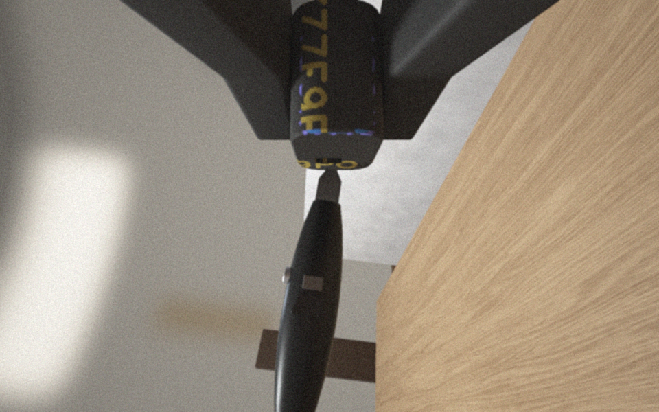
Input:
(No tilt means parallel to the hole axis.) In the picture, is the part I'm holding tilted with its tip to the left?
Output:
No
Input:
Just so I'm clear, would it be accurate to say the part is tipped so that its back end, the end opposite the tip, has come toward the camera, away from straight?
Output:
Yes
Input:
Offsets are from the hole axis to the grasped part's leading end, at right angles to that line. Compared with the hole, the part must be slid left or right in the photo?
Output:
Left
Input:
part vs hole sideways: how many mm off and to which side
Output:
0.7 mm, right
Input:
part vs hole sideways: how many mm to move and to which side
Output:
0.7 mm, left
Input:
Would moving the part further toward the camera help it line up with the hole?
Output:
Yes
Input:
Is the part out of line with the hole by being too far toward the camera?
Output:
No
